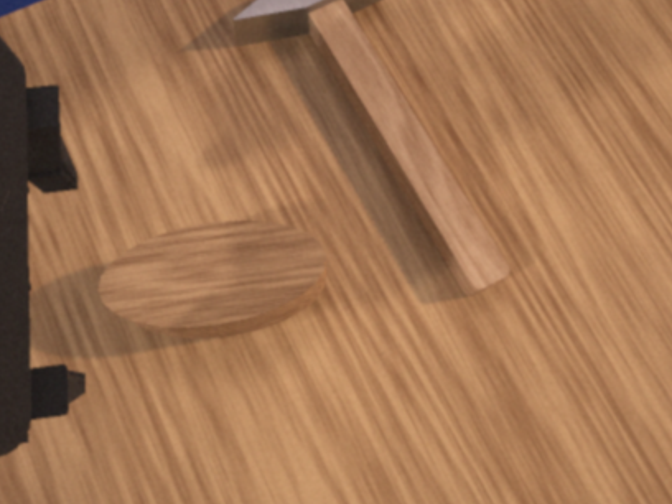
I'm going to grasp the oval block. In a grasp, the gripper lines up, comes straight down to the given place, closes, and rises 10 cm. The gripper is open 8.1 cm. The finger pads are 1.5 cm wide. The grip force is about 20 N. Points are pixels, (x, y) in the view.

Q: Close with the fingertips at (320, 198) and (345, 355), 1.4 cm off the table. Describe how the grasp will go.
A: It slips out as the fingers close.
